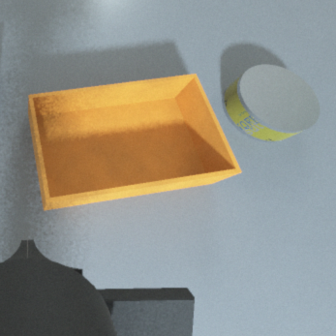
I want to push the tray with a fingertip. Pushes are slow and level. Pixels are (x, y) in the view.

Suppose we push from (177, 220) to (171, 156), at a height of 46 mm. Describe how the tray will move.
It slides, and turns counterclockwise by about 10° (seen from above).
